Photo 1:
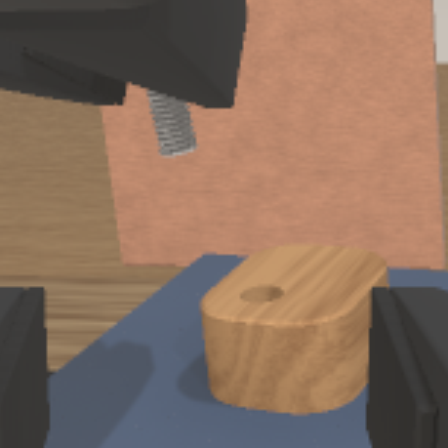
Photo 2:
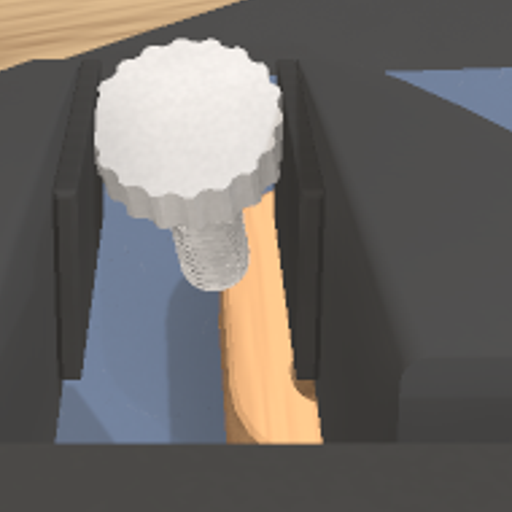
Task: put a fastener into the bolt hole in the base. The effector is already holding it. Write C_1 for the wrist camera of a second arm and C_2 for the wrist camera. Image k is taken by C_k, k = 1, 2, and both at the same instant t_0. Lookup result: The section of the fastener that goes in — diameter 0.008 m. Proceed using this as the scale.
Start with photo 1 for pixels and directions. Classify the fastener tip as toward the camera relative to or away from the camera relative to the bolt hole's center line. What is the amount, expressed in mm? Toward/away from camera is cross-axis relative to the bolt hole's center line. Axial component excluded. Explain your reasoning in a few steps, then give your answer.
Photo 1: tip at (179, 151), bolt hole at (261, 294)
Photo 2: tip at (215, 261), bolt hole at (323, 371)
Let g be the gap along the axis, d the offset away from photo 1's camera, and s the offset to the right in photo 1
s ≈ -13.3 mm
In photo 1 it looks 29.6 mm out along the axis: 0.92 g + 0.38 d + 0.01 s = 29.6
In photo 2 it looks -13.8 mm across the axis (right is positive): -0.68 d + 0.74 s = -13.8
Solving: g = 29.9 mm, d = 5.8 mm
Answer: away, 5.8 mm
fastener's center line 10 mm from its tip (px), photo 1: (168, 102)
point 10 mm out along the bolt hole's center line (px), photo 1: (257, 247)
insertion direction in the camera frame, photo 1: [0.11, 0.94, 0.31]
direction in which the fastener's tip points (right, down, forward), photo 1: [0.22, 0.94, 0.26]
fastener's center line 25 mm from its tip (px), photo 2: (188, 130)
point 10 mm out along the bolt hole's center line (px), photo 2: (329, 334)
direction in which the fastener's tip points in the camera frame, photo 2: [0.12, 0.67, 0.73]
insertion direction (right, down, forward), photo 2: [0.00, 0.68, 0.73]
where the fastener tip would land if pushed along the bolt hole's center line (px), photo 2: (212, 383)
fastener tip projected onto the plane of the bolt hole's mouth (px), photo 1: (195, 290)
